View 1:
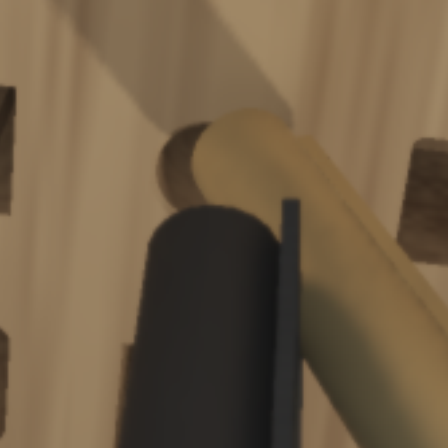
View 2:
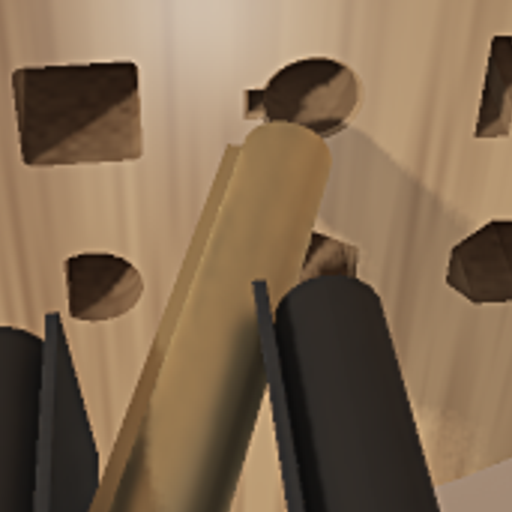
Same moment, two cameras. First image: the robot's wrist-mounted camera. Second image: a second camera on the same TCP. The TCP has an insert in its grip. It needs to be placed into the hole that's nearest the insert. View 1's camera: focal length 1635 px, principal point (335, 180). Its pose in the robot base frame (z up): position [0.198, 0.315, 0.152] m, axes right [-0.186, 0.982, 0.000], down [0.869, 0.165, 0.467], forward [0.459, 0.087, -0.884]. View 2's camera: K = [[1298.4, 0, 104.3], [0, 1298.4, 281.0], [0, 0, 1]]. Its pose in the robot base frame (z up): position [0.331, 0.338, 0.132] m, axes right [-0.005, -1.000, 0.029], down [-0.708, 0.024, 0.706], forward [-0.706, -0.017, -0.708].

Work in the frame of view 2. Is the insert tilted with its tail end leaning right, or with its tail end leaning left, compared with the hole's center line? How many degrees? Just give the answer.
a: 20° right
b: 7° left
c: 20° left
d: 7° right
c
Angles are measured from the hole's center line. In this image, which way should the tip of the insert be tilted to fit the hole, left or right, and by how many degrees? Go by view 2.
Left, 20 degrees
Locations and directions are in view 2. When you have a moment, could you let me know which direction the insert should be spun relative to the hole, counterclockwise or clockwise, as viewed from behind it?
Clockwise
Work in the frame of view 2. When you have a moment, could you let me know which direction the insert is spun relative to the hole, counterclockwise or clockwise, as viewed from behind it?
Counterclockwise
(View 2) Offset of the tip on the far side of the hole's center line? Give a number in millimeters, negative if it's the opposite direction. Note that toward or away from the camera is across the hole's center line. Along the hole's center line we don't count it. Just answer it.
+3.1
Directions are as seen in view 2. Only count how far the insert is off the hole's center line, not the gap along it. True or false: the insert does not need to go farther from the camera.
True
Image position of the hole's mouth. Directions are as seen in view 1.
(209, 176)
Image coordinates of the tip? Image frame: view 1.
(244, 157)
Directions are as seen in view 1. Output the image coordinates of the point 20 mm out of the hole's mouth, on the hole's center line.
(189, 311)
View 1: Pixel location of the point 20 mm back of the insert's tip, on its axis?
(332, 285)
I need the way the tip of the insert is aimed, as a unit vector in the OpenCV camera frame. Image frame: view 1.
[-0.34, -0.44, 0.83]
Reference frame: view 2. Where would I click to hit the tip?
(286, 156)
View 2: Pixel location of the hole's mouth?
(311, 100)
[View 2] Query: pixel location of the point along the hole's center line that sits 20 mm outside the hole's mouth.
(346, 252)
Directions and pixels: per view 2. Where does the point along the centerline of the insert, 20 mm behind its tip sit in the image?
(233, 318)
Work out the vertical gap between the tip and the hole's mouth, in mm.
3.3
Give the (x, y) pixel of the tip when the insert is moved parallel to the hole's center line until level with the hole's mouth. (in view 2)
(282, 133)
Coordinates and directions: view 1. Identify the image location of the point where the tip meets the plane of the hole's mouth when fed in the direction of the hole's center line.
(246, 138)
